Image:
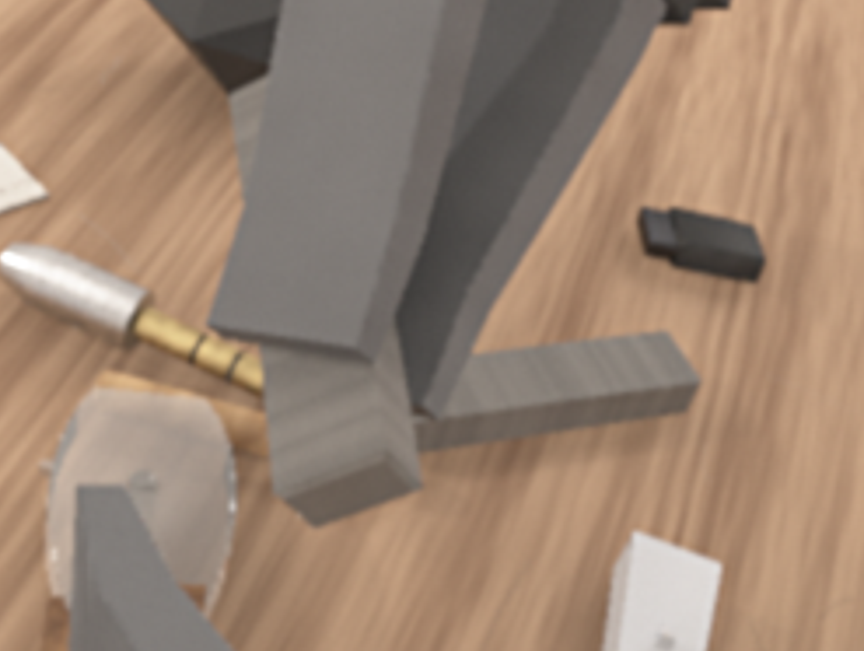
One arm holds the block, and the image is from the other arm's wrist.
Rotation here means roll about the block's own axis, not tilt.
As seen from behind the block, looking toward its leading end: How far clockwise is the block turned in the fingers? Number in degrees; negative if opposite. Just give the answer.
-4.2
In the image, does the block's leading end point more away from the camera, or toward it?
toward
